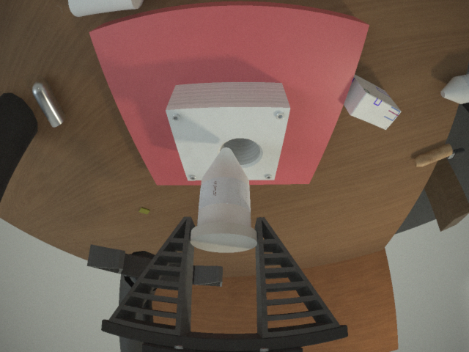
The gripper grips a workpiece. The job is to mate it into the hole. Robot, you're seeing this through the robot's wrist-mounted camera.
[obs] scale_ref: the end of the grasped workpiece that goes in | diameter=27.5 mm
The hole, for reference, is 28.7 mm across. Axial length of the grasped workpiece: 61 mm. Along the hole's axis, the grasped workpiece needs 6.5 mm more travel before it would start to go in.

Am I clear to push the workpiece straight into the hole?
Not yet. Move the workpiece 9.3 mm right and 10.6 mm to the far side. Then guide it straight in.
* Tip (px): (226, 151)
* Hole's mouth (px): (240, 154)
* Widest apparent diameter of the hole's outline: 41 px
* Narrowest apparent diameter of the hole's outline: 27 px
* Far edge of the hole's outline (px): (239, 166)
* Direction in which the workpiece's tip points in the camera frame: [0.00, -0.82, 0.58]
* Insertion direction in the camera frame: [0.00, -0.82, 0.58]
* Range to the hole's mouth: 14.8 cm
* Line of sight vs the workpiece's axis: 48°
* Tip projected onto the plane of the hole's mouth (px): (226, 143)
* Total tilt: 0°
